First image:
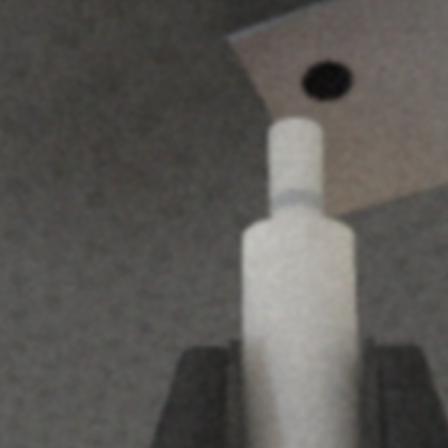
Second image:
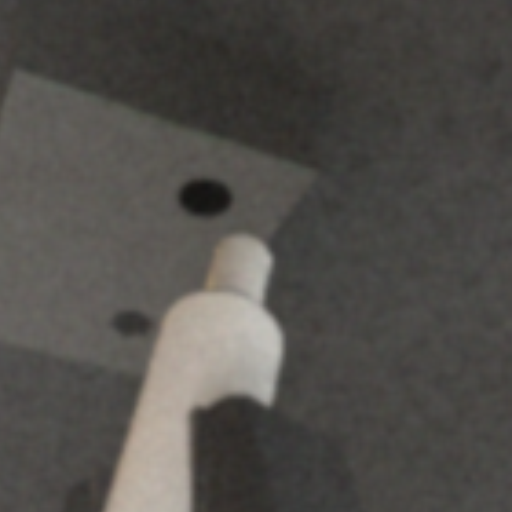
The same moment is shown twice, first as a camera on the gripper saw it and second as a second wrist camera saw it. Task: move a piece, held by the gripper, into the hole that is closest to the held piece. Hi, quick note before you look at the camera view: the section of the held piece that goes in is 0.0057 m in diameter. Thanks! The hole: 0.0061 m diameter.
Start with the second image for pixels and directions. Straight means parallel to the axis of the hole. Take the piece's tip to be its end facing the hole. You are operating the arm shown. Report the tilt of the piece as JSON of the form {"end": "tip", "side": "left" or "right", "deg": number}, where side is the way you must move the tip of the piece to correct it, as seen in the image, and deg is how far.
{"end": "tip", "side": "left", "deg": 10}

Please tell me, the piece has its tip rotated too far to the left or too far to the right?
Too far to the right.

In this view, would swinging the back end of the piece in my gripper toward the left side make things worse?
Yes

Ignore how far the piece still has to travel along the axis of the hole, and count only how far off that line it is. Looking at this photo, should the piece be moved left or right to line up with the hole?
It should be moved left.

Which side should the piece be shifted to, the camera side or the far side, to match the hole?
The far side, 2 mm.

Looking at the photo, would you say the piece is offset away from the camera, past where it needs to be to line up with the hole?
No

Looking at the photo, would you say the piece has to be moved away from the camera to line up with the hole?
Yes

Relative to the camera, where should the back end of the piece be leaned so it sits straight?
Away from the camera

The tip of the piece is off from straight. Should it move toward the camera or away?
toward
